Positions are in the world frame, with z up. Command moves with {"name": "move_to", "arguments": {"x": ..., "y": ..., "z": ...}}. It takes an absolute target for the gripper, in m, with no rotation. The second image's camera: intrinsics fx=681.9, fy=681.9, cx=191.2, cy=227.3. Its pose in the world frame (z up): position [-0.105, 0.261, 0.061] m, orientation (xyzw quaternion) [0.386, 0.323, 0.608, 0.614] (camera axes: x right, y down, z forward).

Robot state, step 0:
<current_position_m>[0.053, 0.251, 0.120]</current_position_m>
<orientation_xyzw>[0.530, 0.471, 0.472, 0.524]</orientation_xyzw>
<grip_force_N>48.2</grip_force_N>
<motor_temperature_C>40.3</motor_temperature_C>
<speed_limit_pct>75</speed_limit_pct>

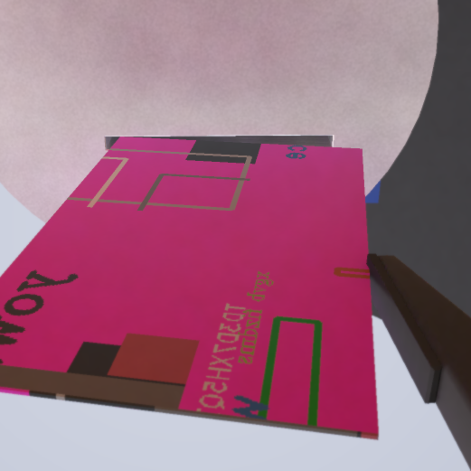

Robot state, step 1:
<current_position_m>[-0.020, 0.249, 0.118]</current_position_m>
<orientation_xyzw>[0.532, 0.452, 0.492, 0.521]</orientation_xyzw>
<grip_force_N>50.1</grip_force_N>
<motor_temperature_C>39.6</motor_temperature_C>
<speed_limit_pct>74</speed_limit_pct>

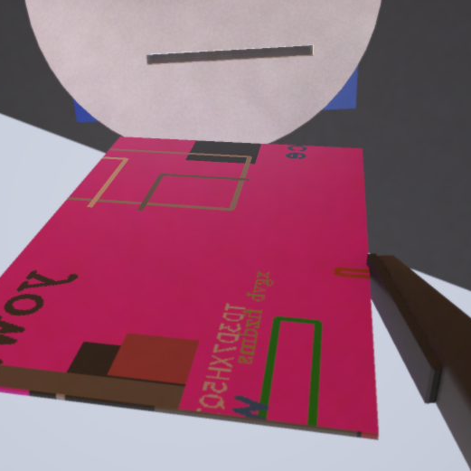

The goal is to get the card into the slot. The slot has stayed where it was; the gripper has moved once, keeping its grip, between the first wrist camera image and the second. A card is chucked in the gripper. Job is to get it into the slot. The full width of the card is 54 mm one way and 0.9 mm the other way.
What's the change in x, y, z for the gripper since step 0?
[-0.073, -0.002, -0.002]

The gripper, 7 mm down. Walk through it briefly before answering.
Now at [-0.020, 0.249, 0.118]
Move by [0.000, 0.000, -0.007]
x: -0.020 + 0.000 = -0.020
y: 0.249 + 0.000 = 0.249
z: 0.118 - 0.007 = 0.111
Answer: {"name": "move_to", "arguments": {"x": -0.020, "y": 0.249, "z": 0.111}}

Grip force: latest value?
50.1 N
